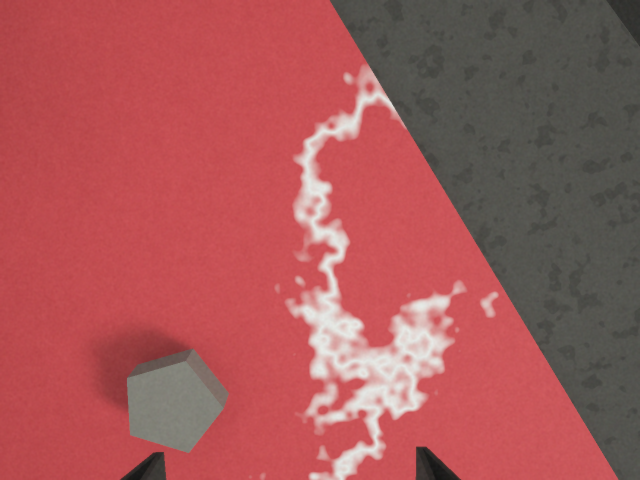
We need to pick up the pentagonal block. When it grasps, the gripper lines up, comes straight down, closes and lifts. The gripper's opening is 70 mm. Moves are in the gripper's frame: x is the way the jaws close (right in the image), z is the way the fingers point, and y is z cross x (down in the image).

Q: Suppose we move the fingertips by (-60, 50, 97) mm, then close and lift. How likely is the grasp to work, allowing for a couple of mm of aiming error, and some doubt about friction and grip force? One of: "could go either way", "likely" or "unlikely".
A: could go either way
